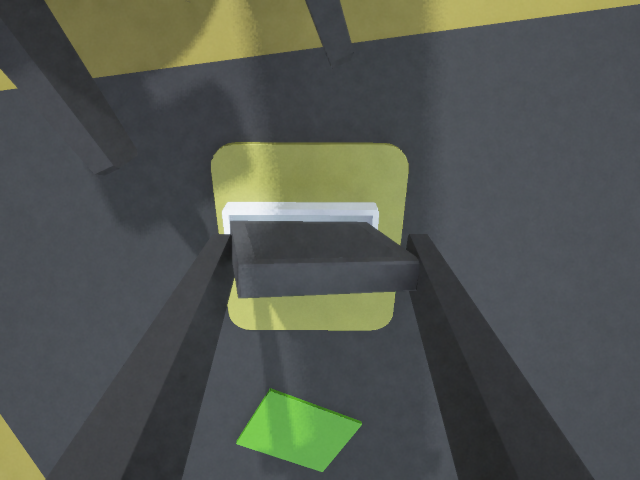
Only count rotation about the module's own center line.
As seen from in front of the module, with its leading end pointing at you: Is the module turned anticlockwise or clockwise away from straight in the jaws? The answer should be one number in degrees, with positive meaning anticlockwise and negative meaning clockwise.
5
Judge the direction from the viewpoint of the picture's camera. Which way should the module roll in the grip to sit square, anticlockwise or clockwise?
anticlockwise
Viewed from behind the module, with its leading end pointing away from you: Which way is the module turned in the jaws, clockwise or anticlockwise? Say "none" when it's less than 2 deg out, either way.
clockwise
